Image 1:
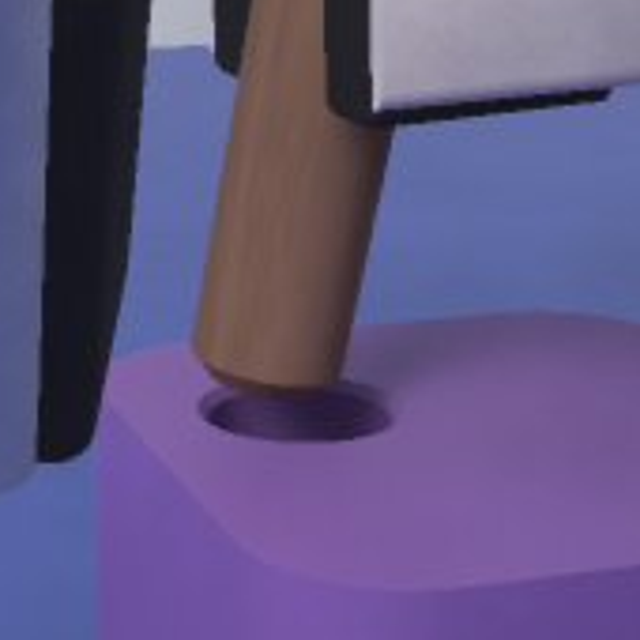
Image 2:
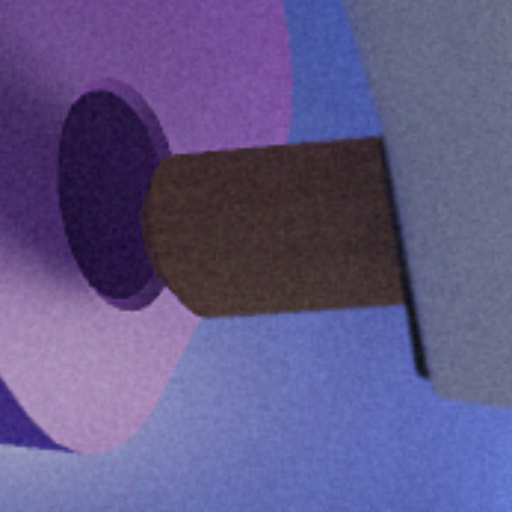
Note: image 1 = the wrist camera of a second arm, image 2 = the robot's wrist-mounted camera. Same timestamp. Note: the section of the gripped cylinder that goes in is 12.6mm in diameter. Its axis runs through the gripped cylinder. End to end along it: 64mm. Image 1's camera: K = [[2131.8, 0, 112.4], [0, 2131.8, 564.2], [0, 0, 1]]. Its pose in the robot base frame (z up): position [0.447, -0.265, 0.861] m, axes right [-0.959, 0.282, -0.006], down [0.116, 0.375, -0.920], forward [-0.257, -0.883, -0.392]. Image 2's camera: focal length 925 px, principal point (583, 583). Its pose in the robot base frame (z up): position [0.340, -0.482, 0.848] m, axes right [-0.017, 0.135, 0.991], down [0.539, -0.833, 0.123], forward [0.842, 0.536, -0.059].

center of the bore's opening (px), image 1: (300, 408)
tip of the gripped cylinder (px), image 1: (262, 379)
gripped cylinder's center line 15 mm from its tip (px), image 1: (296, 203)
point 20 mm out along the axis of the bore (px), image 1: (307, 168)
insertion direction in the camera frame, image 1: [0.01, 0.92, 0.39]
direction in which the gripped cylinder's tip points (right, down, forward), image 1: [-0.15, 0.89, 0.42]
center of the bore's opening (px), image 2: (125, 199)
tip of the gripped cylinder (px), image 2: (172, 240)
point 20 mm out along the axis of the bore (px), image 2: (371, 225)
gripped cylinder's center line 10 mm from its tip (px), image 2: (287, 231)
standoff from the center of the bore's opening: 2.7 mm
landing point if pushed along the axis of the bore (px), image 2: (140, 237)
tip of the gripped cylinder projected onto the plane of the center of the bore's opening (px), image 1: (261, 411)
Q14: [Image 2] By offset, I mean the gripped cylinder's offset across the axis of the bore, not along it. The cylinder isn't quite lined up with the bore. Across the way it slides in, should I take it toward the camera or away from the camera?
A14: toward
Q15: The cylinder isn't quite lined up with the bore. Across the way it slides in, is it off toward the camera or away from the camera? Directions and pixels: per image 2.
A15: away
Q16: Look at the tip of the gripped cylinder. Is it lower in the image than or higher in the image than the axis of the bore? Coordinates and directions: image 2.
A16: lower
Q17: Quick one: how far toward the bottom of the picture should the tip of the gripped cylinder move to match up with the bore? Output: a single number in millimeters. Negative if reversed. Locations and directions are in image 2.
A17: -2.8
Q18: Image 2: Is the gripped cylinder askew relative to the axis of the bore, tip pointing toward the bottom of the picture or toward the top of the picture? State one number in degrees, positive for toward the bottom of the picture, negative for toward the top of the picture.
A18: 9
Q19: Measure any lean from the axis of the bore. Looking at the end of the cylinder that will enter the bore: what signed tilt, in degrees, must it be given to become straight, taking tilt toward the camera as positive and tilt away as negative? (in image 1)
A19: 2°
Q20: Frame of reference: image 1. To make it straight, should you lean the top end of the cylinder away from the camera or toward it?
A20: away
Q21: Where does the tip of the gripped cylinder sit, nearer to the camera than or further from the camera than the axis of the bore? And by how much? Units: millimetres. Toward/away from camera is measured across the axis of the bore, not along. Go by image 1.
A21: nearer, 1.0 mm
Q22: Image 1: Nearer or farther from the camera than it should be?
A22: nearer
